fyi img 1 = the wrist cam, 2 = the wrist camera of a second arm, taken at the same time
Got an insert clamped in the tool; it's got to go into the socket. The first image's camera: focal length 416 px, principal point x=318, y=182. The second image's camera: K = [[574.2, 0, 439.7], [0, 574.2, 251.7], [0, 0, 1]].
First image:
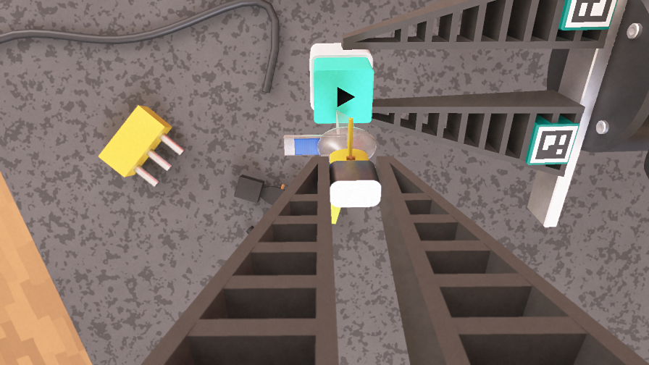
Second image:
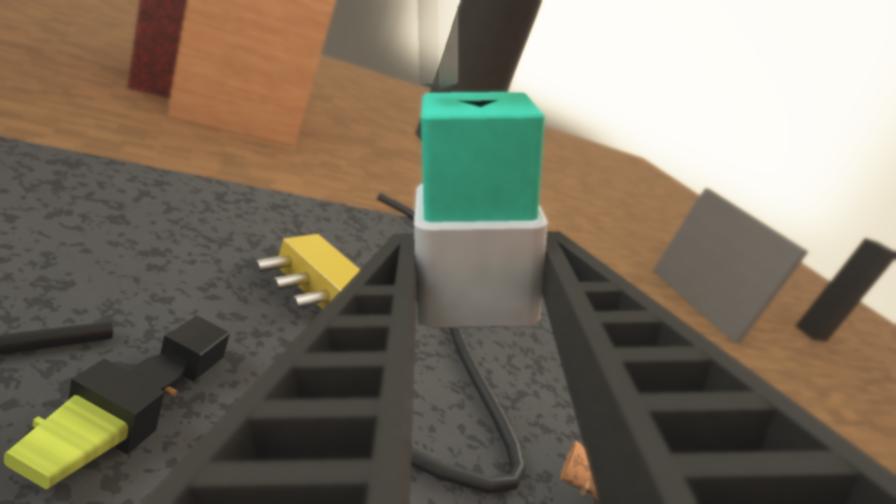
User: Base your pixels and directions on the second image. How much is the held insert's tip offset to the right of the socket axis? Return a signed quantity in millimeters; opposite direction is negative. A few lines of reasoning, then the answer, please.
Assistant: Tip at x=438, y=85, socket at x=478, y=102
Gap along the axis ≈ 2.6 mm
Pushed straight in, it lands at x=438, y=102
Its miss has a component of 39.9 px to the left
Scale that way ≈ 6.27 px/mm
Offset = 39.9 / 6.27 = 6.4 mm
So: -6.4

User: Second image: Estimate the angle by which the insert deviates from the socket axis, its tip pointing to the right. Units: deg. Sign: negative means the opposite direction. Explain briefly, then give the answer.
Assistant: Tip at x=438, y=85
10 mm back along its center line: x=437, y=17
If it were straight, that would be at x=437, y=17
The difference has a component of 0.0 px to the left
At about 6.64 px/mm, that's 0.0 / 6.64 = 0.0 mm
Its tail end leans asin(0.0 / 10) = 0° that way
So: 0

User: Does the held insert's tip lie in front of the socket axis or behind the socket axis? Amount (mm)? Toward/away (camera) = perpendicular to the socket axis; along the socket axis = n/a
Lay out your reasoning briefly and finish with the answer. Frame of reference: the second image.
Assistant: The second image: tip at x=438, y=85, socket at x=478, y=102
The first image: tip at x=341, y=118, socket at x=343, y=97
Let g be the gap along the axis, d the offset away from the second image's camera, and s the offset to the right in the second image
s ≈ -6.4 mm
In the second image it looks 2.6 mm out along the axis: 0.98 g + 0.19 d + 0.01 s = 2.6
In the first image it looks -1.7 mm across the axis (right is positive): -0.98 d + 0.22 s = -1.7
Solving: g = 2.7 mm, d = 0.3 mm
So: Behind, 0.3 mm
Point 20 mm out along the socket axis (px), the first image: x=346, y=118
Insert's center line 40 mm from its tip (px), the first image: x=352, y=175
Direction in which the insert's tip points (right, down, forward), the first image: [-0.02, -0.48, 0.88]
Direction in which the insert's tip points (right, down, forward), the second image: [0.01, 0.90, 0.44]
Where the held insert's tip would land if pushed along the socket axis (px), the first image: x=341, y=115
